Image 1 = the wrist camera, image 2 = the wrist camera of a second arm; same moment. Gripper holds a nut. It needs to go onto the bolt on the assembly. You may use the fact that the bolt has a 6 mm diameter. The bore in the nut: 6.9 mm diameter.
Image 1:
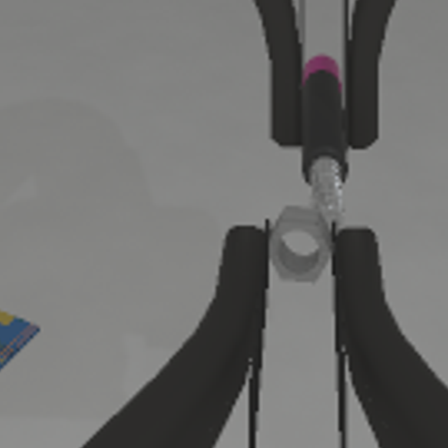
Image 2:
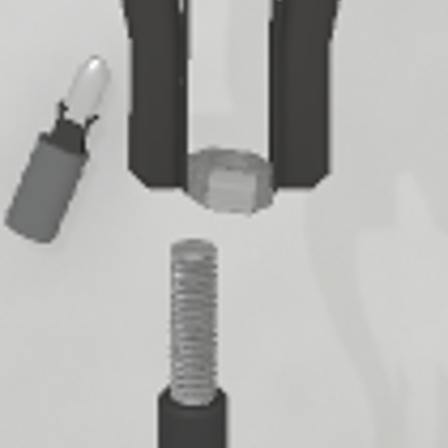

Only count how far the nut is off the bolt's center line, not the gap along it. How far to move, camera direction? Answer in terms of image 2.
1.2 mm away from the camera.
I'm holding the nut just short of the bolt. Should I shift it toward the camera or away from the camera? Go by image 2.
I should shift it away from the camera.
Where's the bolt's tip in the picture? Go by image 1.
(327, 222)
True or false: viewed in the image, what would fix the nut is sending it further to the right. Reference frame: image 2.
False
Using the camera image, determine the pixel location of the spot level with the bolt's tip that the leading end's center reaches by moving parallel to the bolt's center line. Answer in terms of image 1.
(302, 214)
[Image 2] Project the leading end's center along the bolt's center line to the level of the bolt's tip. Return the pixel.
(227, 250)
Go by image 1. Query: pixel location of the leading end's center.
(302, 234)
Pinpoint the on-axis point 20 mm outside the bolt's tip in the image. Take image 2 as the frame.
(194, 86)
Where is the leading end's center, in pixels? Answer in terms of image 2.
(227, 200)
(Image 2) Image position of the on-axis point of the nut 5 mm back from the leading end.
(232, 160)
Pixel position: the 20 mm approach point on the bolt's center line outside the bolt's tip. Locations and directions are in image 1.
(329, 293)
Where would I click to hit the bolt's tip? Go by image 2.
(193, 246)
